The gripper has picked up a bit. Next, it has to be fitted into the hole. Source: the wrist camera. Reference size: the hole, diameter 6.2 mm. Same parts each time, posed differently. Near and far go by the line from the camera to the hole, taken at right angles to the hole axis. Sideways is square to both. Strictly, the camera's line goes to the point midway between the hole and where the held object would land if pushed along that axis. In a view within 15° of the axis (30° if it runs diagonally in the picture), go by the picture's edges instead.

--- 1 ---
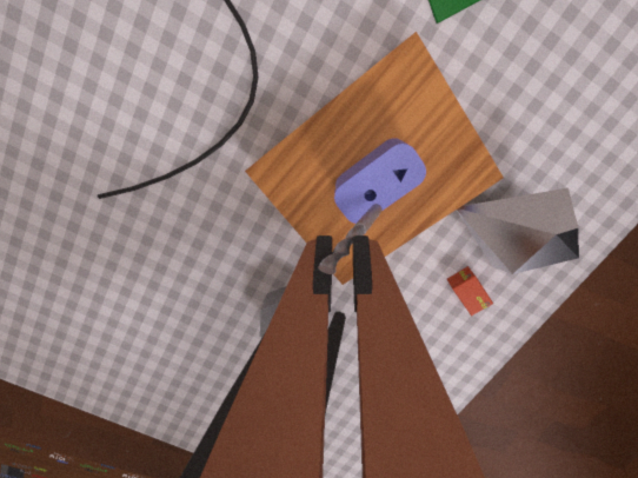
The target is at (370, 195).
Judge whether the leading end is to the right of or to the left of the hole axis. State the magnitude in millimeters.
right, 0.9 mm

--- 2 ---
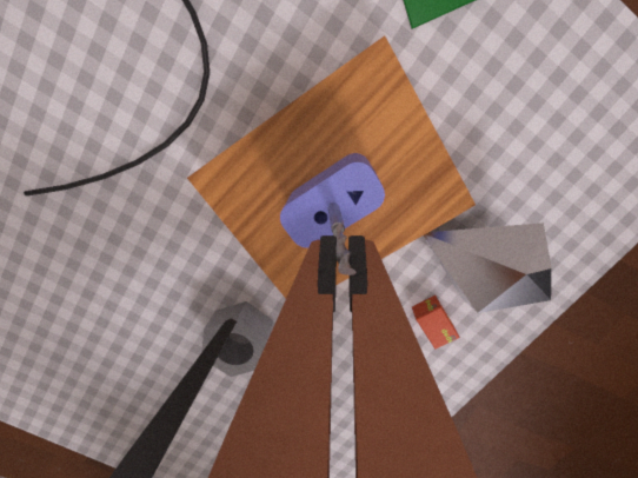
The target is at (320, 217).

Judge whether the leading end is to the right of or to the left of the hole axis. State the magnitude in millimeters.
right, 4.9 mm

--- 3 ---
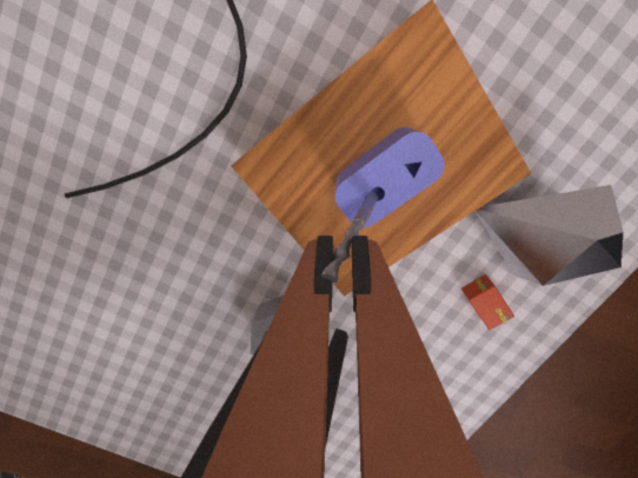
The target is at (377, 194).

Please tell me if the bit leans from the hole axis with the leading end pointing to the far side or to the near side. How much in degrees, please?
near side, 2 degrees

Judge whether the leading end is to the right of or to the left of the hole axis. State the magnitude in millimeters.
left, 2.5 mm
